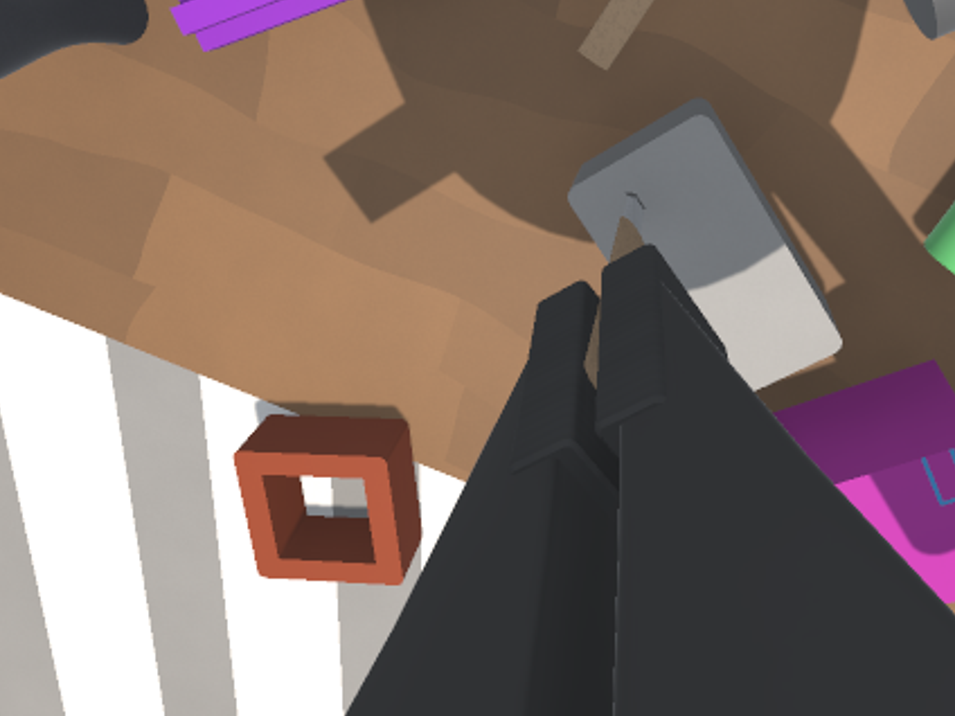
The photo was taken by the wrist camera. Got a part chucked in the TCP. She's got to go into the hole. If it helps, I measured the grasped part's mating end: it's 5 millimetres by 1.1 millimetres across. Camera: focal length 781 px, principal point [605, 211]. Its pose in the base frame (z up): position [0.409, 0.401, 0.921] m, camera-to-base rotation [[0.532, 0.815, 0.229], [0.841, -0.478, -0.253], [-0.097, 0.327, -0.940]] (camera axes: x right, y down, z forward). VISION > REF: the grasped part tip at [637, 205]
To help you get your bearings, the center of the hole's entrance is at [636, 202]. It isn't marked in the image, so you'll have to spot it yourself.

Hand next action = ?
It's lined up and straight, so push it straight in.

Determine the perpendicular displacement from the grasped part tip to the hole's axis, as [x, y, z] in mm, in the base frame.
[-0.2, -0.1, 0.0]

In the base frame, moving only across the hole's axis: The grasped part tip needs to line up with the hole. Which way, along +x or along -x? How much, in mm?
0 mm

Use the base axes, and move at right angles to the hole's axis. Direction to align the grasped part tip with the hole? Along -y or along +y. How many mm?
0 mm

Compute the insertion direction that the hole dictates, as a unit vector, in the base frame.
[0.00, 0.00, -1.00]
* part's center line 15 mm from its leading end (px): [632, 234]
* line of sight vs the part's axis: 19.1°
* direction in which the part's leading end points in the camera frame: [0.10, -0.33, 0.94]
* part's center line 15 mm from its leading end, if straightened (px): [632, 233]
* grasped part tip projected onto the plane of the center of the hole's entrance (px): [637, 203]
